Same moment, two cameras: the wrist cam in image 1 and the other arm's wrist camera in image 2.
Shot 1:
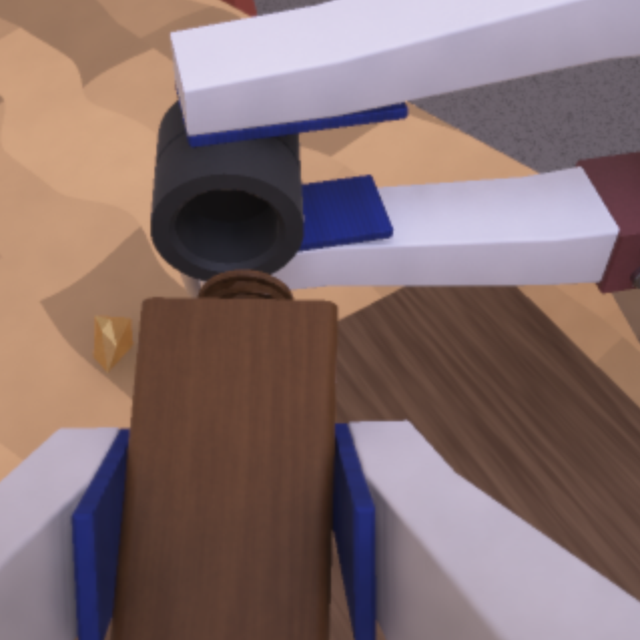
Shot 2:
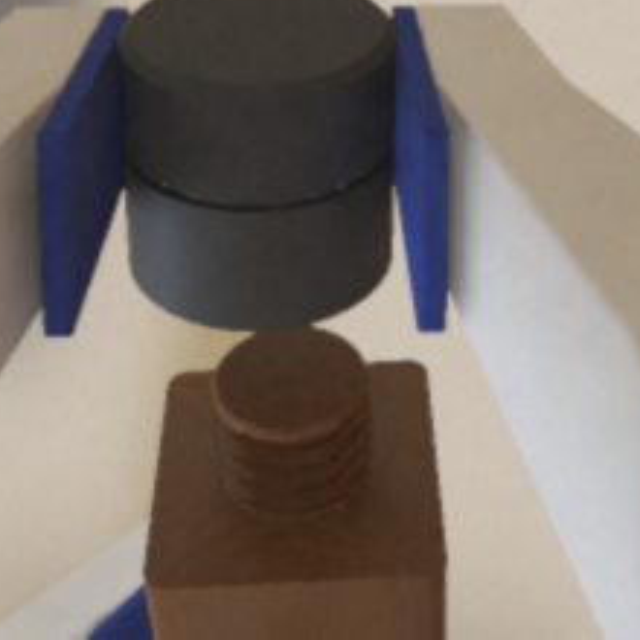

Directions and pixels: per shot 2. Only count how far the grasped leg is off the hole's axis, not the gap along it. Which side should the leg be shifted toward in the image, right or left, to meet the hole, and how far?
Left, 2.6 mm
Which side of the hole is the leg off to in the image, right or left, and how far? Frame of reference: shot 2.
Right, 2.6 mm
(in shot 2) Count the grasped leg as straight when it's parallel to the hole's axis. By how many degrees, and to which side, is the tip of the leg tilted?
3° to the left
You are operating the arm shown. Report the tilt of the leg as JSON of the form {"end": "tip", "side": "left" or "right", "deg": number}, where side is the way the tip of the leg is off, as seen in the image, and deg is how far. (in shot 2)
{"end": "tip", "side": "left", "deg": 3}
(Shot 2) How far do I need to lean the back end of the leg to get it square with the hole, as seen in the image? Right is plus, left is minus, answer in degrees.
-3°
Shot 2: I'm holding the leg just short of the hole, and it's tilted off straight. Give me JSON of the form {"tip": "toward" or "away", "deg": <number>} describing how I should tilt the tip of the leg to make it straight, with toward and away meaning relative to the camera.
{"tip": "away", "deg": 3}
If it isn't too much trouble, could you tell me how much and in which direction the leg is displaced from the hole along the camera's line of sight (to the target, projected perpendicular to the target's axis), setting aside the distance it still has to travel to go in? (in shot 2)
3.1 mm toward the camera
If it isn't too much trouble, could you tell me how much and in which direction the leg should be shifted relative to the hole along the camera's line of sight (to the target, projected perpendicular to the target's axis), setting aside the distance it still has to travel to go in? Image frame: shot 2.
3.1 mm away from the camera
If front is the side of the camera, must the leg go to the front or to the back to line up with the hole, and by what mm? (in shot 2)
To the back, 3.1 mm.
